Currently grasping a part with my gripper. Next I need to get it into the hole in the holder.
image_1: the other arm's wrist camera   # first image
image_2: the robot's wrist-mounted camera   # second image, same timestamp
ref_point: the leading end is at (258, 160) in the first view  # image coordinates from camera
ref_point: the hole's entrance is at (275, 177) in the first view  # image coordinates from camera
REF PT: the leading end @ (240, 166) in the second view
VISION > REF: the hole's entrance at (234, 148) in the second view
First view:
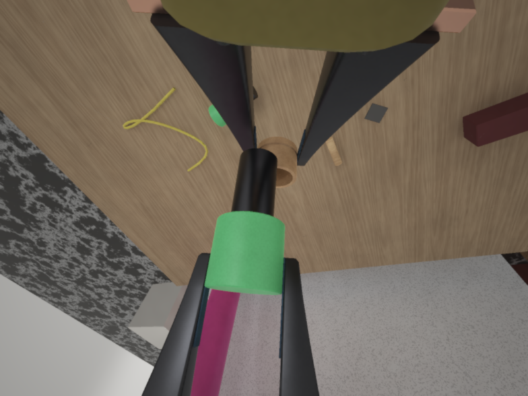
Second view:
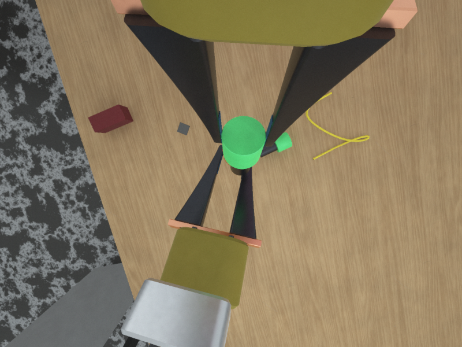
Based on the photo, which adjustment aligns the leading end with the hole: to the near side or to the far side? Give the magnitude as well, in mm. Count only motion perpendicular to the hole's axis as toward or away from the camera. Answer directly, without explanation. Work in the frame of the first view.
Far side, 19.8 mm
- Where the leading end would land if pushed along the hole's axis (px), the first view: (259, 158)
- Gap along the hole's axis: 1.6 mm
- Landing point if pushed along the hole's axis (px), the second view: (240, 166)
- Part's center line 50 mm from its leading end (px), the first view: (248, 247)
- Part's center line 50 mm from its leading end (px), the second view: (242, 146)
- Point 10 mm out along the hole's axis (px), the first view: (274, 191)
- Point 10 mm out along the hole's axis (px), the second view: (234, 144)

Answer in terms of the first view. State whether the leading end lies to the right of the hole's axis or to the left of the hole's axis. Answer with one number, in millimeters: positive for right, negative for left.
-10.9

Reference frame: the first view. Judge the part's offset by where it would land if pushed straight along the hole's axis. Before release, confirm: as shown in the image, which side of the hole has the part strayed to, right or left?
Left

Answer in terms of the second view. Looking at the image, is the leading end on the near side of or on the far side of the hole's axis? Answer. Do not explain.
Near side

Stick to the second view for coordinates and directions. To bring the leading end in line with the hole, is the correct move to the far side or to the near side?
Far side
